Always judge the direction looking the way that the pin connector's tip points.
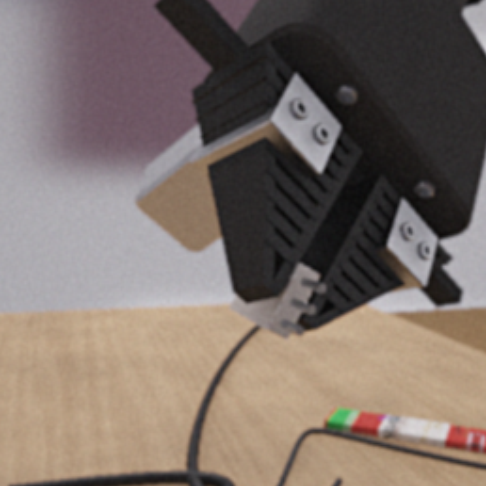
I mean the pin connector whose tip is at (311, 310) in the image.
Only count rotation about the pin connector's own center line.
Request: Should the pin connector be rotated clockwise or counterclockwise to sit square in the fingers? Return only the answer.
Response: Counterclockwise
